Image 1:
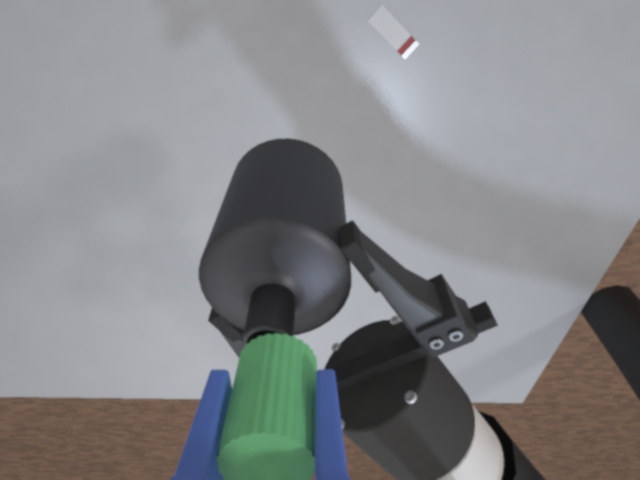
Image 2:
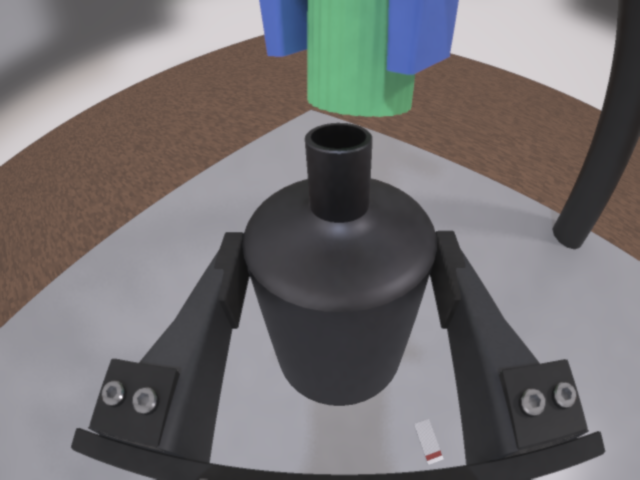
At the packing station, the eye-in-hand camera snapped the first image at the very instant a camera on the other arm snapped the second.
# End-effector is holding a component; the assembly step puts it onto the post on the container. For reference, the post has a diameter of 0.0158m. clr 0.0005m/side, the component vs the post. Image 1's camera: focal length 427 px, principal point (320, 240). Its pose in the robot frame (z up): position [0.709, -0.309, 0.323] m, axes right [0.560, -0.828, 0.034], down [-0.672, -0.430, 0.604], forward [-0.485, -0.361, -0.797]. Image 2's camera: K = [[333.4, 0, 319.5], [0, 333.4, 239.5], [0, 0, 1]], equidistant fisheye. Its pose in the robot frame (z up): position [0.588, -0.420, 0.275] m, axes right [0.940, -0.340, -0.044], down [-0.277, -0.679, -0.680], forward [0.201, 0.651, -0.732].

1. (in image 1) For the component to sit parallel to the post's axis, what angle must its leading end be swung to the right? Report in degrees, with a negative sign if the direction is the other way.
-1

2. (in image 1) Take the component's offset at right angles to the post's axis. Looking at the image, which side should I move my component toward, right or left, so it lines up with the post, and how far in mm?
Left, 3.8 mm

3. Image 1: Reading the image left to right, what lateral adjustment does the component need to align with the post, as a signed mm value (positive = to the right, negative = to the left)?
-3.8 mm

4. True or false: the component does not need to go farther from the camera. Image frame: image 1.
False

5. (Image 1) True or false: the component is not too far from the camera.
True

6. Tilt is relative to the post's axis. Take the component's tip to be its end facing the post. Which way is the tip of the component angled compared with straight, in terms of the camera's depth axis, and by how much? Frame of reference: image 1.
Away from the camera, 6°
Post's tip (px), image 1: (267, 344)
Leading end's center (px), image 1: (278, 363)
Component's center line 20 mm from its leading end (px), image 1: (271, 422)
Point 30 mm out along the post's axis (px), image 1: (255, 436)
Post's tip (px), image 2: (338, 135)
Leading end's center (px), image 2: (359, 100)
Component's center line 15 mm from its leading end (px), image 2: (363, 33)
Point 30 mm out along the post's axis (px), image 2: (335, 4)
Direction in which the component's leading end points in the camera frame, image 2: [-0.01, 0.77, 0.64]
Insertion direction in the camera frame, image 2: [0.05, 0.72, 0.69]
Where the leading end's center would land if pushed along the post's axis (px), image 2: (359, 136)
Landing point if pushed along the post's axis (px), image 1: (280, 339)
